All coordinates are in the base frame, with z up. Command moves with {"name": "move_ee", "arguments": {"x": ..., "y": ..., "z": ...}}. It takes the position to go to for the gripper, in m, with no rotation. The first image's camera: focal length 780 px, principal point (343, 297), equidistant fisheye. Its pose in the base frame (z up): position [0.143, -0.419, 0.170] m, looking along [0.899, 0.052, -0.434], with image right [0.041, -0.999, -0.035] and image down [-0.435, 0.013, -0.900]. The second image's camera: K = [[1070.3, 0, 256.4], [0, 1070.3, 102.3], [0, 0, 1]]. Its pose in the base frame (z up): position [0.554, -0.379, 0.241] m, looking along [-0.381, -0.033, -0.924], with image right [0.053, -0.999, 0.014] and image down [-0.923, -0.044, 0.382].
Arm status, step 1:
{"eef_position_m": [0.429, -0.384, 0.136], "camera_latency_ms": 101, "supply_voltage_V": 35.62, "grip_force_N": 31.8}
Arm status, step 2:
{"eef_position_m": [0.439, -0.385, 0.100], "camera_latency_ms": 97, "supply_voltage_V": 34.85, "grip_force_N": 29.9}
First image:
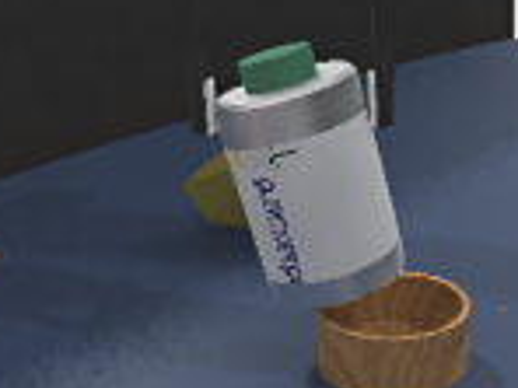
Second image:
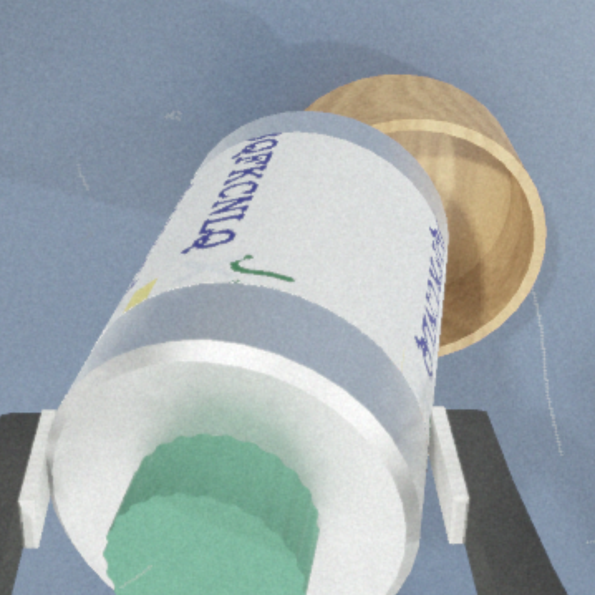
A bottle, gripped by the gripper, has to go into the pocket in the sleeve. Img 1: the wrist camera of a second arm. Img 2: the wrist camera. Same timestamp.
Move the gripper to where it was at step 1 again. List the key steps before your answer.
Now at [0.439, -0.385, 0.100]
Move by [-0.010, 0.001, 0.036]
x: 0.439 - 0.010 = 0.429
y: -0.385 + 0.001 = -0.384
z: 0.100 + 0.036 = 0.136
=> {"name": "move_ee", "arguments": {"x": 0.429, "y": -0.384, "z": 0.136}}
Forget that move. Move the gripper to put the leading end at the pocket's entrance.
{"name": "move_ee", "arguments": {"x": 0.430, "y": -0.407, "z": 0.092}}
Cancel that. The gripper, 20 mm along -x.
{"name": "move_ee", "arguments": {"x": 0.419, "y": -0.385, "z": 0.100}}
